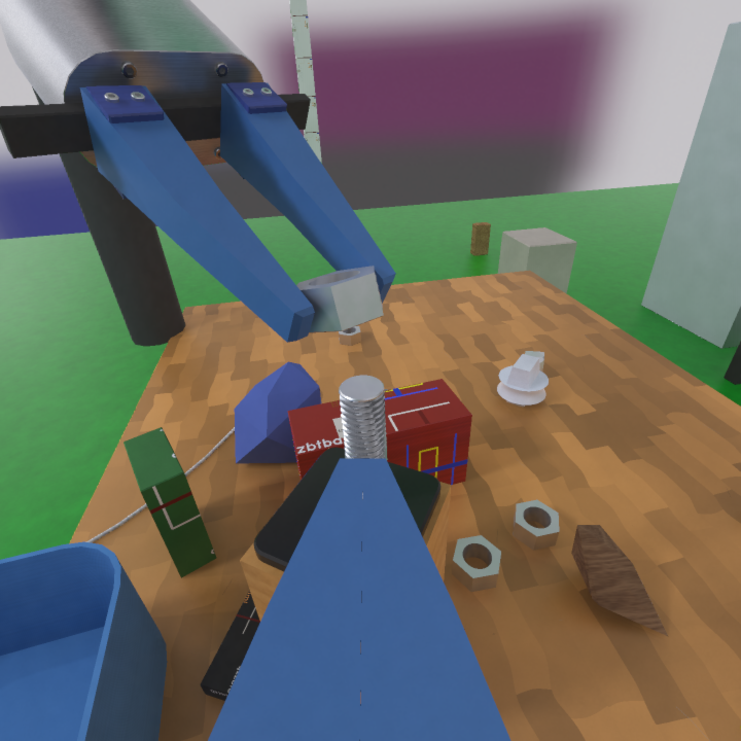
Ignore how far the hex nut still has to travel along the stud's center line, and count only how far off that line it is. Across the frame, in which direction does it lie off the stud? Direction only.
left
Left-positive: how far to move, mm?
-3.8 mm
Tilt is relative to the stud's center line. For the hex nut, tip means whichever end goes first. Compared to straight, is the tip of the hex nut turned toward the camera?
Yes
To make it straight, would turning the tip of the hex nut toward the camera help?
No
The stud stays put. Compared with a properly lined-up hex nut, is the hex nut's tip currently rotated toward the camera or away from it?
The tip is rotated 11° toward the camera.
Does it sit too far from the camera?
Yes.
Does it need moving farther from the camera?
No.
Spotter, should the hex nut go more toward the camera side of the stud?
Yes
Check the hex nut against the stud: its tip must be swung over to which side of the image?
Left
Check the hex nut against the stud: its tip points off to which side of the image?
Right
